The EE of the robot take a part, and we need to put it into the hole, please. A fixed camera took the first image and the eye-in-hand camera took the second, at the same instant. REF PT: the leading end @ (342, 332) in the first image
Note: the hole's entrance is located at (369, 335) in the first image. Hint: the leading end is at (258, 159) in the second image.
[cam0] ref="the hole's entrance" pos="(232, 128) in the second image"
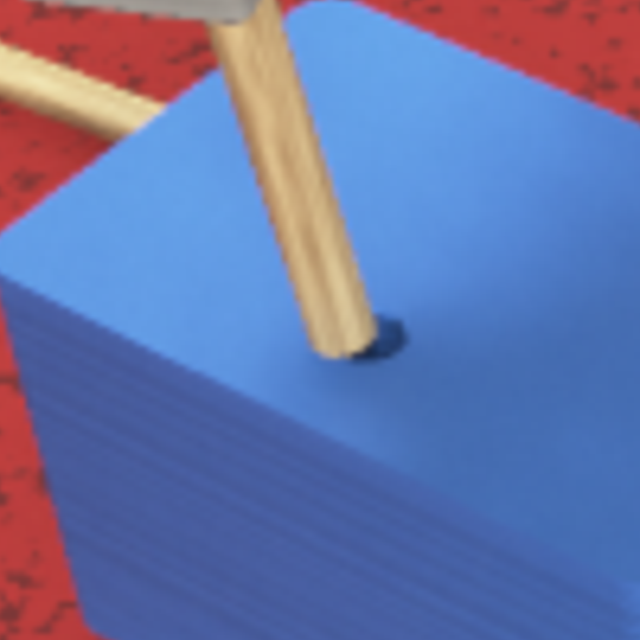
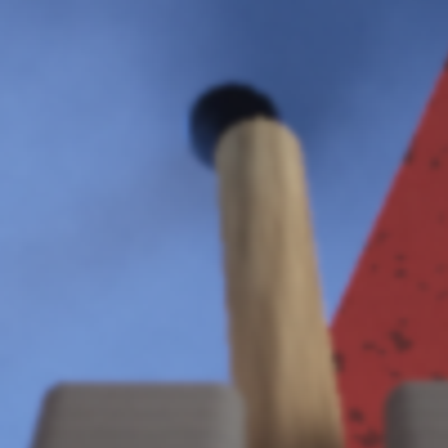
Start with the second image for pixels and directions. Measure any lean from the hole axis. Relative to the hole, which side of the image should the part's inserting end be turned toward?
Right
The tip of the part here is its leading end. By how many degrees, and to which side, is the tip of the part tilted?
4° to the left
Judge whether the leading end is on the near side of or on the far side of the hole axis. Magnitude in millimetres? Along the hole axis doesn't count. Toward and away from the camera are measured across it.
Far side, 1 mm
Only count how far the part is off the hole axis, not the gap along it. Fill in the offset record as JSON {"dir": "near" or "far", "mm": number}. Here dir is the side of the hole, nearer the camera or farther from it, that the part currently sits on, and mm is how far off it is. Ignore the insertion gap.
{"dir": "far", "mm": 1}
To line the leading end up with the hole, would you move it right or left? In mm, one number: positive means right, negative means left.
-2
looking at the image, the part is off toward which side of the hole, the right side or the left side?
the right side
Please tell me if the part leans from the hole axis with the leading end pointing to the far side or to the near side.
Near side
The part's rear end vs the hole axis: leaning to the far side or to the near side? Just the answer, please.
Far side
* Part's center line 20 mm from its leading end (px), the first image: (285, 153)
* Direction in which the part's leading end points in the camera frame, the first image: [0.09, 0.68, 0.73]
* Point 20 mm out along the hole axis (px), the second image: (222, 236)
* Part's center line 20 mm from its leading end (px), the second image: (273, 297)
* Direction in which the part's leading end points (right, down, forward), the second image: [-0.06, -0.39, 0.92]
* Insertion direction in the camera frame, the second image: [0.00, -0.32, 0.95]
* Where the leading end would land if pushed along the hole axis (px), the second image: (259, 151)
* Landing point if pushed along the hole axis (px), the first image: (344, 347)
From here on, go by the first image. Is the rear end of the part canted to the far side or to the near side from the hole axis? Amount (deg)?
Near side, 1°
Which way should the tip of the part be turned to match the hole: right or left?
Left
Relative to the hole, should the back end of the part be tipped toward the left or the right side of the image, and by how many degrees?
Toward the right side, 6 degrees
